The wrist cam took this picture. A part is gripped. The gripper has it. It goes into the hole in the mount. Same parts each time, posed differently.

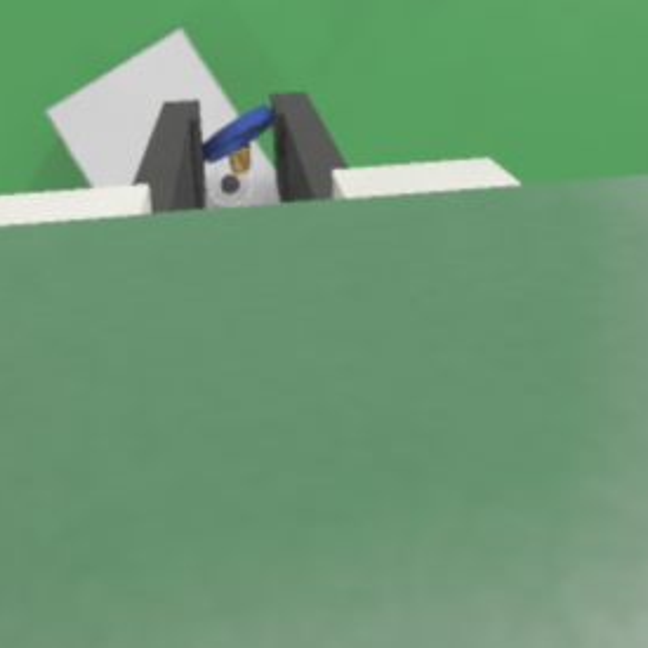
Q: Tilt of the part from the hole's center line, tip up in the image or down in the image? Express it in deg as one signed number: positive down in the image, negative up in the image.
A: 0
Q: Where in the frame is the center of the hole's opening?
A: [230, 184]

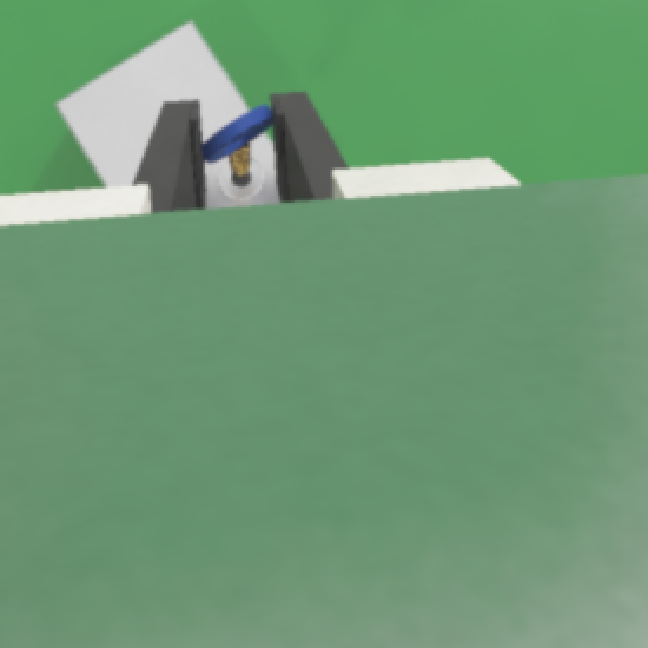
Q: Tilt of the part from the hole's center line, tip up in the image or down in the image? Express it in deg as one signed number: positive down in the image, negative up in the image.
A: 0
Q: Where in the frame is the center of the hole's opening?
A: [241, 176]

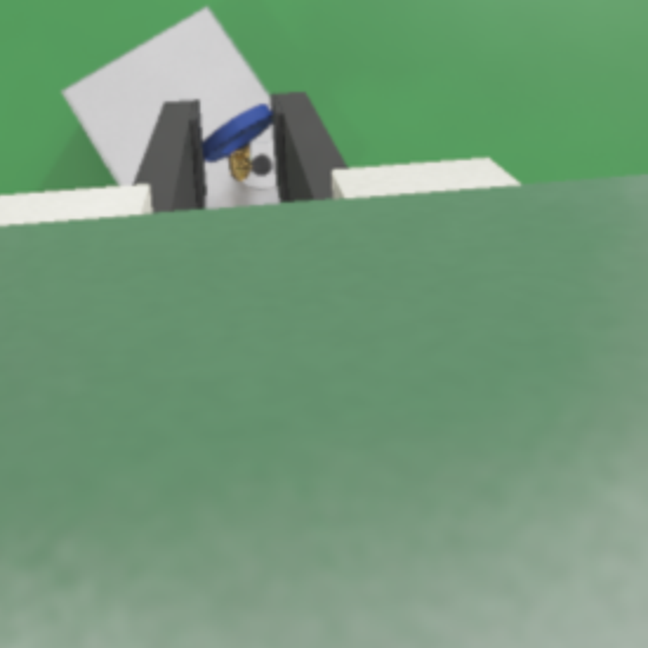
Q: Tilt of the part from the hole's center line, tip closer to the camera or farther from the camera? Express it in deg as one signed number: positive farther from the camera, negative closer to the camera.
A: 5
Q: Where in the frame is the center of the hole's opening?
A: [261, 164]
